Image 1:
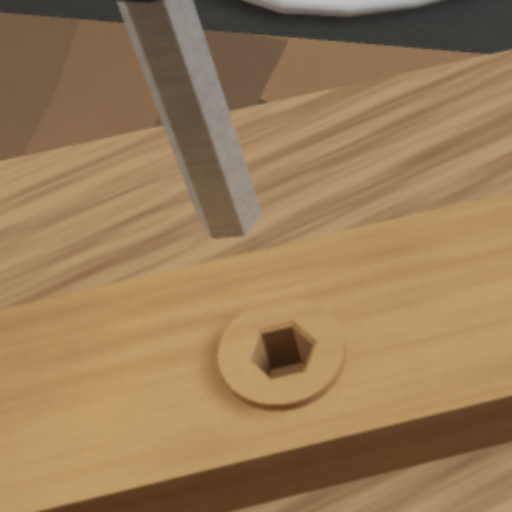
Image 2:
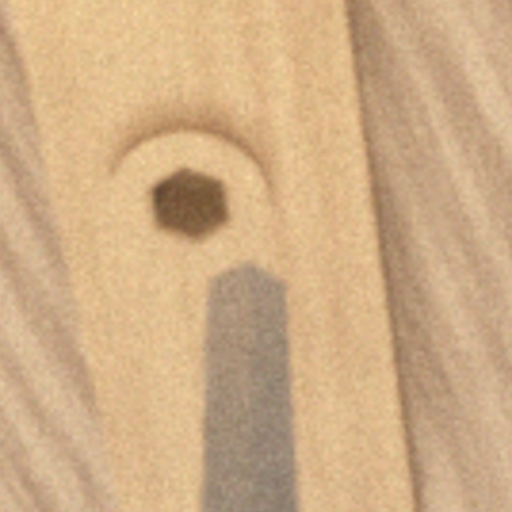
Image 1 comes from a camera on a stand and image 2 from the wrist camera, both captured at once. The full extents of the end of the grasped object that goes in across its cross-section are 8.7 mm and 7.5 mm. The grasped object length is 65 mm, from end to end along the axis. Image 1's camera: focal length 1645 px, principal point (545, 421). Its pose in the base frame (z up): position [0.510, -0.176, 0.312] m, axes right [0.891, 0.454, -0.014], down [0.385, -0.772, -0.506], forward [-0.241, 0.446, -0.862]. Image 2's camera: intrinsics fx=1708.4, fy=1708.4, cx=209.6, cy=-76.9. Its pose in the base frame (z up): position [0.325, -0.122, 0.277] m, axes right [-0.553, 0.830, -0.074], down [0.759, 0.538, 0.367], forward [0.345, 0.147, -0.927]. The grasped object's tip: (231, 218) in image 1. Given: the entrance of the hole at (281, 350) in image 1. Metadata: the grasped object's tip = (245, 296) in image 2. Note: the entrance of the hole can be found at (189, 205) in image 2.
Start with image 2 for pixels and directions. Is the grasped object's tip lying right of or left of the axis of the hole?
right
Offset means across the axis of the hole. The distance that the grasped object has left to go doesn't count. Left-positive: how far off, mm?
-7.0 mm
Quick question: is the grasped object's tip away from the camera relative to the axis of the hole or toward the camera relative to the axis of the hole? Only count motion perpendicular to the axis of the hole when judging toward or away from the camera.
toward
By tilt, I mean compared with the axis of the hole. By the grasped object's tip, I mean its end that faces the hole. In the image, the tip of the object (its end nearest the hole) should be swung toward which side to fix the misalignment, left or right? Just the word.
right
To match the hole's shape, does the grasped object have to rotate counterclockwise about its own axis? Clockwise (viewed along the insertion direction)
yes
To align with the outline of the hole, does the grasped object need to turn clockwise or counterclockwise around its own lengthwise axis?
counterclockwise
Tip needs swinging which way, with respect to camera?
Toward the camera.
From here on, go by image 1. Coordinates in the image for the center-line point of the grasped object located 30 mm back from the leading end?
(173, 53)
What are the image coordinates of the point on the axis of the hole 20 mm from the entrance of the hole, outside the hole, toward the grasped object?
(258, 268)
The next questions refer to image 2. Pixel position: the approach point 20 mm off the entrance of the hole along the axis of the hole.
(171, 310)
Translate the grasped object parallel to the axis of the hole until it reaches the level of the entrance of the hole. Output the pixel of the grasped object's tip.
(256, 182)
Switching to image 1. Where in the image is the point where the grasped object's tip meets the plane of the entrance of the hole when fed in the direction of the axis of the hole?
(257, 310)
